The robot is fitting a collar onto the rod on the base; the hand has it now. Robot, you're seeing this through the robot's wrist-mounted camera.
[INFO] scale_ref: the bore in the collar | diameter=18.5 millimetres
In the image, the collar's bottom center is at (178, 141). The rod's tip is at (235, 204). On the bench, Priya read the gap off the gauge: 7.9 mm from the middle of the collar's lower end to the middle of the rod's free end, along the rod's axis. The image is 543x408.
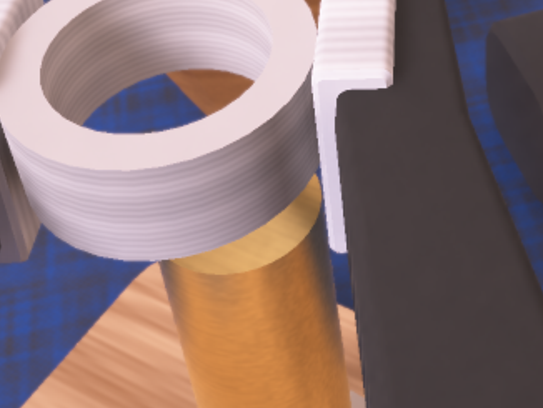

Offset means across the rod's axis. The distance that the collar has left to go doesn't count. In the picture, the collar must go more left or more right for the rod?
More right
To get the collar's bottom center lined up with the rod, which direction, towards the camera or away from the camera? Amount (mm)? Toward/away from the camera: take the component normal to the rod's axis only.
1 mm towards
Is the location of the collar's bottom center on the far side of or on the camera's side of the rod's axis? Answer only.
far side
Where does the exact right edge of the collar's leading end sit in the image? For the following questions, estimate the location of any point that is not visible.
(324, 105)
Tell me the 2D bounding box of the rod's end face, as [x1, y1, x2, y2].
[148, 141, 321, 274]
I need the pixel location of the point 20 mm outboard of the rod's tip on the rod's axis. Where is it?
(200, 31)
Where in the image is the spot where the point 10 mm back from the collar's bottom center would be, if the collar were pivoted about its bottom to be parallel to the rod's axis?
(158, 53)
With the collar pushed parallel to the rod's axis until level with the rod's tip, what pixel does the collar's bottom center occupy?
(193, 205)
